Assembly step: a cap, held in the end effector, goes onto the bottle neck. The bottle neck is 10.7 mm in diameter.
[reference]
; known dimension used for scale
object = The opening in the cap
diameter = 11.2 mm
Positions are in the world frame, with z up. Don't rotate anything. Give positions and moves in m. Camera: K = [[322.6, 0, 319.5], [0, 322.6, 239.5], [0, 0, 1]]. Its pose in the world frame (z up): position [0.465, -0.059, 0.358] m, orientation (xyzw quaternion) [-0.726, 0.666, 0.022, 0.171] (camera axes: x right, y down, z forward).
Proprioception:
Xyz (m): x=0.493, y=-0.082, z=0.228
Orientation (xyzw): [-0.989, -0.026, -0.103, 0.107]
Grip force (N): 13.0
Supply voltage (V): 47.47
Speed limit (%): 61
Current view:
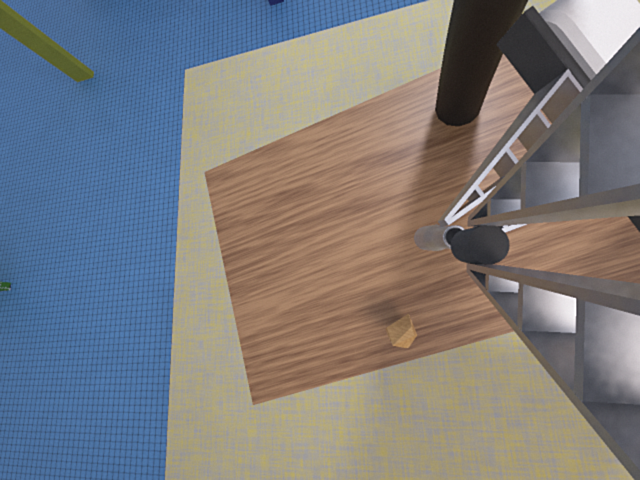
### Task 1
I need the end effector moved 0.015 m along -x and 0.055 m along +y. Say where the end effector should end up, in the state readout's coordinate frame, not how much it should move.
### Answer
x=0.478, y=-0.027, z=0.228
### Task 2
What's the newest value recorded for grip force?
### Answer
13.0 N
